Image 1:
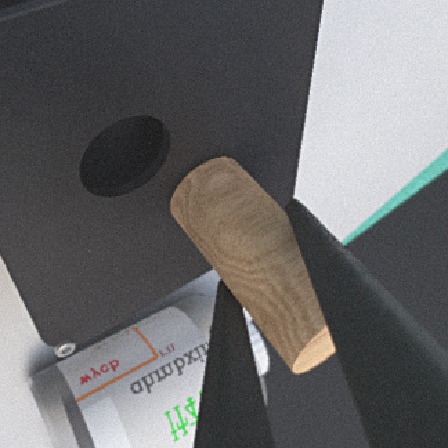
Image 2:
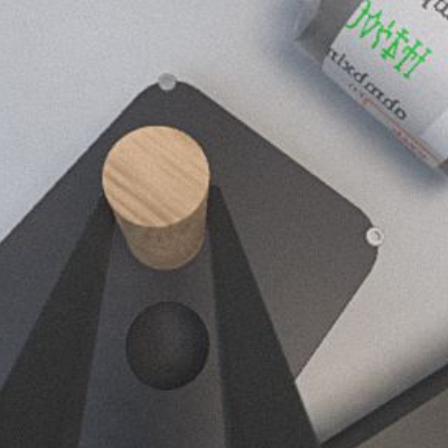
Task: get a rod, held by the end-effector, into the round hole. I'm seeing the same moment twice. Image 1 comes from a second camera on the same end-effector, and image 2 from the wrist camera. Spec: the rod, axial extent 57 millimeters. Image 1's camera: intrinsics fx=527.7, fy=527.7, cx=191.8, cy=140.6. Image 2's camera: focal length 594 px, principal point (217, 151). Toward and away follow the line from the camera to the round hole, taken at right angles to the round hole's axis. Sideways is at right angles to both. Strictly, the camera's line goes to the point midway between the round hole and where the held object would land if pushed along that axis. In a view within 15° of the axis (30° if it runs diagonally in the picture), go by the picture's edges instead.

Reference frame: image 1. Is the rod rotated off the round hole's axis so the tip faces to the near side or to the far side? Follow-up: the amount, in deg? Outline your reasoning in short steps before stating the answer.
If it were straight, the rod would be seen about 56° from end-on
It's seen about 58° from end-on
Its back end leans 58 - 56 = 2° to the far side, so its tip points to the near side
So: 2 degrees to the near side

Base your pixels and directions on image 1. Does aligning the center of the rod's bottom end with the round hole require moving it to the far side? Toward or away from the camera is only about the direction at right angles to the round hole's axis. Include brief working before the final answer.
Tip at (206, 190), round hole at (127, 157)
Gap along the axis ≈ 0.6 mm
Pushed straight in, it lands at (205, 189)
Its miss has a component of 73.3 px to the far side
Scale that way ≈ 2.13 px/mm
Offset = 73.3 / 2.13 = 34.4 mm
So: no

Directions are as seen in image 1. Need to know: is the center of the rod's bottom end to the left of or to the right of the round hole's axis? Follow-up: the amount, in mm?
11.4 mm right
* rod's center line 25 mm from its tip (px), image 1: (254, 246)
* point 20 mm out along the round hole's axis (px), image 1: (165, 207)
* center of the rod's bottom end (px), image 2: (165, 230)
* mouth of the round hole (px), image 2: (167, 344)
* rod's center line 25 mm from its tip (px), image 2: (162, 210)
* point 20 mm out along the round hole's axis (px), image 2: (164, 342)
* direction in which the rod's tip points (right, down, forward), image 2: [-0.04, 0.36, 0.93]
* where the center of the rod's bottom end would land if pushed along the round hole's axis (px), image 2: (165, 230)

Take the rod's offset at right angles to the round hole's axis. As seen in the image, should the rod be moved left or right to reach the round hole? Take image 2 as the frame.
Right
